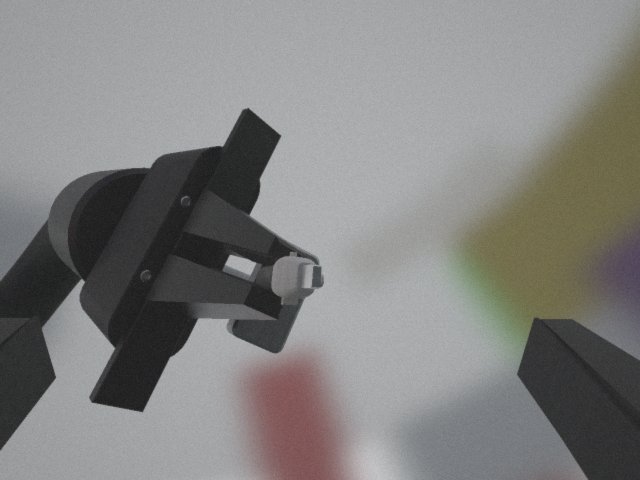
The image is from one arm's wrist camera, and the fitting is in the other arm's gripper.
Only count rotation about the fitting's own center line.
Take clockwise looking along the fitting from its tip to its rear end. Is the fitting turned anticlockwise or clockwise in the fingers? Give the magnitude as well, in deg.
Anticlockwise, 18.9 degrees
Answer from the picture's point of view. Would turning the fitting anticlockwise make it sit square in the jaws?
No
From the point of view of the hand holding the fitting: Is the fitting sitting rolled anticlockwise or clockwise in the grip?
Clockwise
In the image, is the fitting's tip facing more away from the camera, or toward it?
Toward
